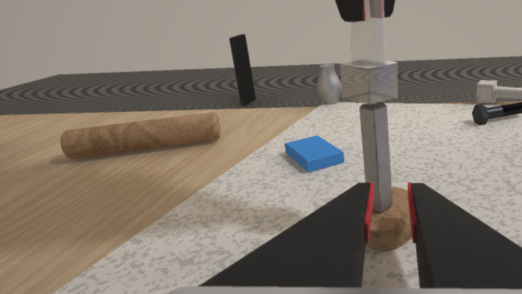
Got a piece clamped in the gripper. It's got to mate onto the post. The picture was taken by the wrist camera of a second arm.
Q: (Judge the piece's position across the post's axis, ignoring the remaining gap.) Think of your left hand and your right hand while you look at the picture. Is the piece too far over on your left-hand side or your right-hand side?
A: It's too far over on the left-hand side.
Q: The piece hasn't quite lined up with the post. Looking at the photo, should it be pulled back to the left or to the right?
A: It should be pulled back to the right.
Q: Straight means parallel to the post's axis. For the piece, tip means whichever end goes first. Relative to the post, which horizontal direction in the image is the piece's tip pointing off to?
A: Left
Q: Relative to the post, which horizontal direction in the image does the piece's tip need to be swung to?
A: Right
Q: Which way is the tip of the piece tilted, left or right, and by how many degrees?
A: Left, 2.5 degrees
